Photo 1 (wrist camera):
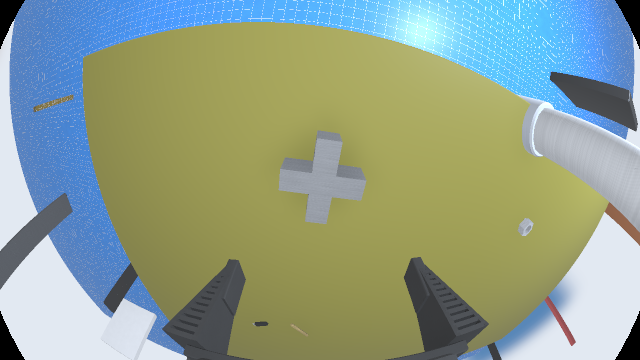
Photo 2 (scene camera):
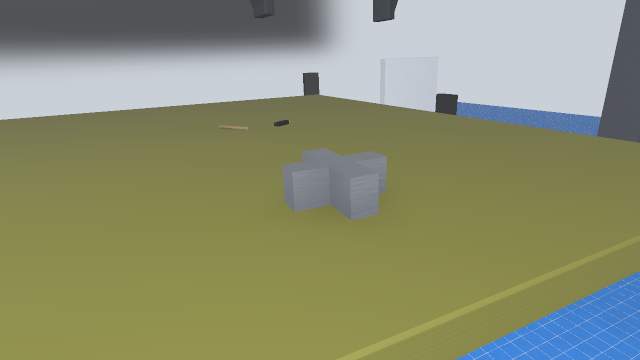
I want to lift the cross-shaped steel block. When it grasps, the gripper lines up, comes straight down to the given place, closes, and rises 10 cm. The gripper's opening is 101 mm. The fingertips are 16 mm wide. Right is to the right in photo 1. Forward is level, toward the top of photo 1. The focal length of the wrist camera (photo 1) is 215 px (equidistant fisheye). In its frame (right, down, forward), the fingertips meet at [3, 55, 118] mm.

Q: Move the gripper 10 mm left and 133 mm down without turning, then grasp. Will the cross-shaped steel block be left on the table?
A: Yes.

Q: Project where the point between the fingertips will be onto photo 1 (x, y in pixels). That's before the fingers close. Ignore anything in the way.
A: [314, 176]

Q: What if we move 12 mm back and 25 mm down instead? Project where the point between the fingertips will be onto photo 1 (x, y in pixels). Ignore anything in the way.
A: [324, 256]

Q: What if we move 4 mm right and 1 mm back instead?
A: [332, 275]

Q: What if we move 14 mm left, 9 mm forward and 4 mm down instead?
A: [300, 257]

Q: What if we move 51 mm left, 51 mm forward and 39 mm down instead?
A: [244, 167]

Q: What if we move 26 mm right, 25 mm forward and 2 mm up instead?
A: [375, 245]

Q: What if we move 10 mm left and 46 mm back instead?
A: [310, 310]

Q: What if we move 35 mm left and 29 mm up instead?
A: [257, 312]

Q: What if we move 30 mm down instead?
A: [324, 240]
